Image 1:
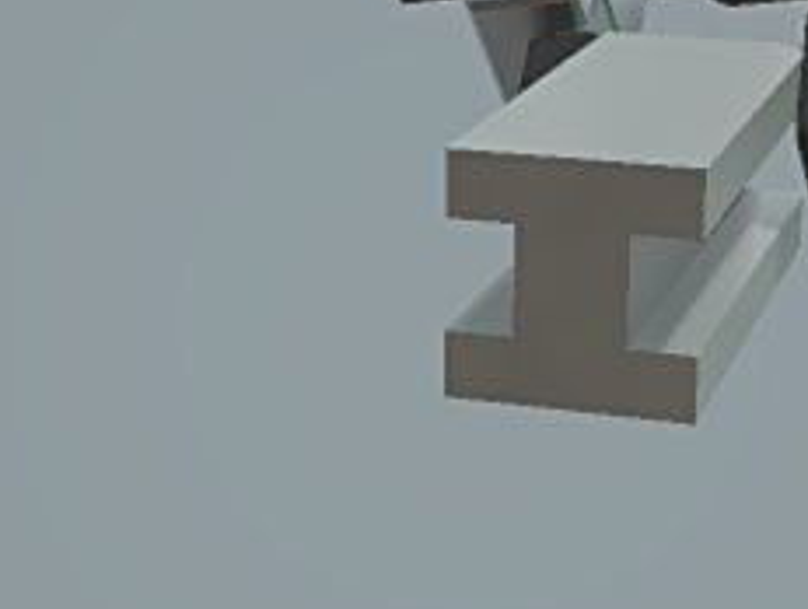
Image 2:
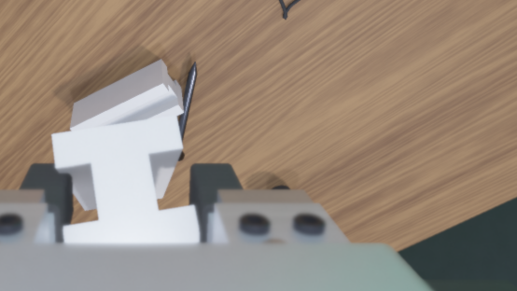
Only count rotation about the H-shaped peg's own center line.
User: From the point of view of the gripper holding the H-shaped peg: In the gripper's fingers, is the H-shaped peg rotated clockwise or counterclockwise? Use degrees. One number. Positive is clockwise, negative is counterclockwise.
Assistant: -9
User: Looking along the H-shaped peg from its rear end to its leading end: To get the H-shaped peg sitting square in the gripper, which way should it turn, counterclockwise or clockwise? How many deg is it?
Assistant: Clockwise, 9 deg
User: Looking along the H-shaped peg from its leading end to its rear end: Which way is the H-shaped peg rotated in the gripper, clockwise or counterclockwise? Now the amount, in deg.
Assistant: Clockwise, 9 deg
